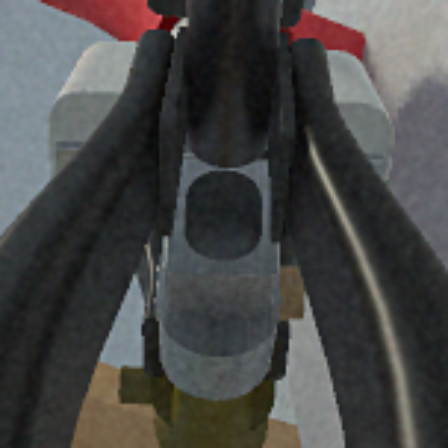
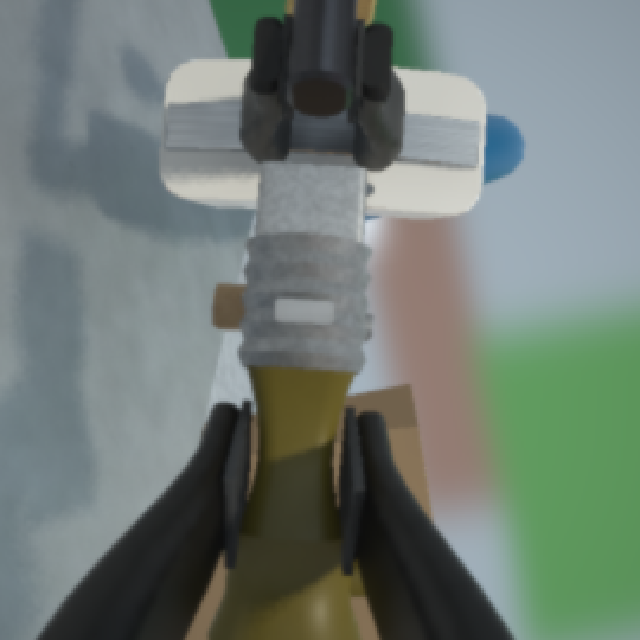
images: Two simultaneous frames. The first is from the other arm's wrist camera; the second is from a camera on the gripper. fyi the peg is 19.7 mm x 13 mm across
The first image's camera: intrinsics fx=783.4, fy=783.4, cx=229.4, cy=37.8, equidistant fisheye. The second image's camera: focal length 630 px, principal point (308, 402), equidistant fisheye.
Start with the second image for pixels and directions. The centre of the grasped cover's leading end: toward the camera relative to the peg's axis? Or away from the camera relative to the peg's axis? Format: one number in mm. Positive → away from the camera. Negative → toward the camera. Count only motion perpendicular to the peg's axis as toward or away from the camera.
+5
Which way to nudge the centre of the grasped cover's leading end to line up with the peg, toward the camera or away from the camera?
Toward
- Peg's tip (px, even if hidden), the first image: (227, 127)
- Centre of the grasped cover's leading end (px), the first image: (223, 213)
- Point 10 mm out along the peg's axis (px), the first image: (225, 166)
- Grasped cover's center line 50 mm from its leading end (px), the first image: (215, 344)
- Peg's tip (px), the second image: (319, 98)
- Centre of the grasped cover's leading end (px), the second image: (313, 185)
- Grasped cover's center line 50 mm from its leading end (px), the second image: (296, 439)
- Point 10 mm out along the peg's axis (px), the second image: (315, 143)
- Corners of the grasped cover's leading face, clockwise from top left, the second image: (260, 159), (368, 166), (356, 207), (267, 202)
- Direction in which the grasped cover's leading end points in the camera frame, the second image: [0.06, -1.00, -0.02]
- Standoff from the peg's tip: 17 mm
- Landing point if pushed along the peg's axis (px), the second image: (318, 109)
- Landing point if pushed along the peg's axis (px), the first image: (227, 149)
